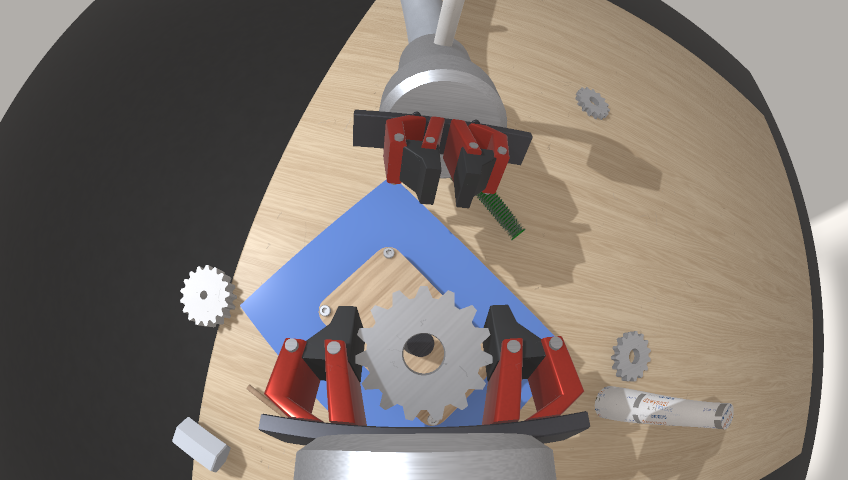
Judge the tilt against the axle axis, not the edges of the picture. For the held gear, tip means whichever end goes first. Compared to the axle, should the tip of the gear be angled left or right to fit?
Left.
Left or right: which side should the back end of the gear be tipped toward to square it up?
Right
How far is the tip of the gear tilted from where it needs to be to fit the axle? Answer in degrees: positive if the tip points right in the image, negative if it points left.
+7°
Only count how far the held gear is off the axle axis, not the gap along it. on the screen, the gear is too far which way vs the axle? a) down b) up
a
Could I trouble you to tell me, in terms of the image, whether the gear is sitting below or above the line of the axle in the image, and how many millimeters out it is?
Below, 4 mm
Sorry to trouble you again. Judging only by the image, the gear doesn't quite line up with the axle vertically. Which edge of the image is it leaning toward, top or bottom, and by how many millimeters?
Bottom, 4 mm
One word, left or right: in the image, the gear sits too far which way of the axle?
left
